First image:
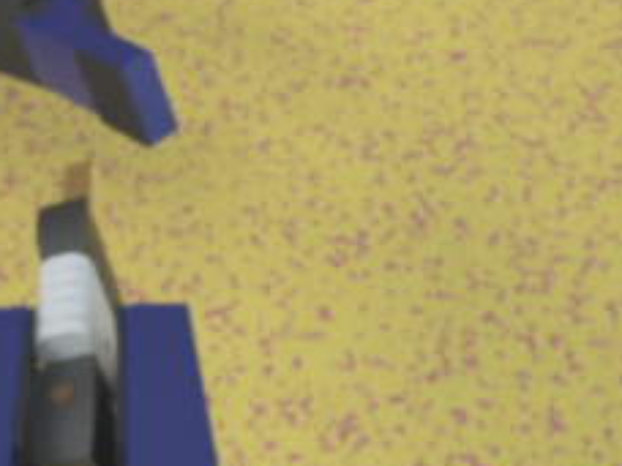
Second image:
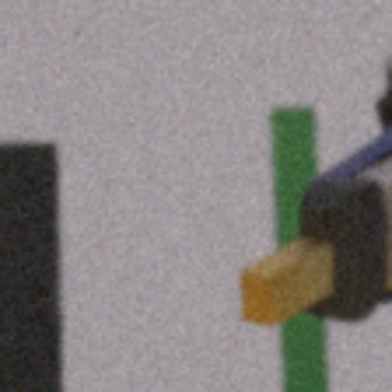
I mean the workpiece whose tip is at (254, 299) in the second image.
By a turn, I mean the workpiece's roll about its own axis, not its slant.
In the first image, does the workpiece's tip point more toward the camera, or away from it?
away
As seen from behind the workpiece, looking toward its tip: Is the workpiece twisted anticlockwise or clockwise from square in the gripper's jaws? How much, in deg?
15° anticlockwise
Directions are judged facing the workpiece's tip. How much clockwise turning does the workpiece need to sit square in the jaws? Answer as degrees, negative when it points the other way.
-15
